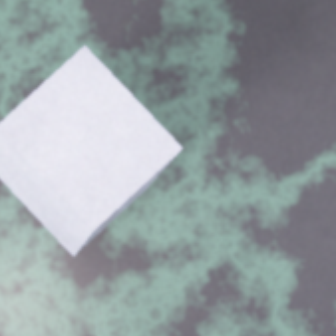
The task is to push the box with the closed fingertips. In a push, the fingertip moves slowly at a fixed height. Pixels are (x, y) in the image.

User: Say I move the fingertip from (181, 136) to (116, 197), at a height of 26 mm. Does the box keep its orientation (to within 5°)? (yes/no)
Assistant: no
